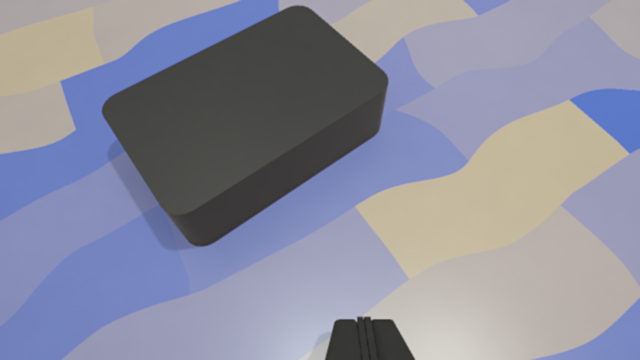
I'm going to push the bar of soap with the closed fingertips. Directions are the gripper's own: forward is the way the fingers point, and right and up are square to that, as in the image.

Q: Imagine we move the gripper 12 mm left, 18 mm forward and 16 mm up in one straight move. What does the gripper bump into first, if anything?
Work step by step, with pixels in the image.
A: Path of the gripper's tip: (363, 332) to (316, 246)
Height above the table: 9 mm to 9 mm
Nothing is in the way.
Answer: Nothing
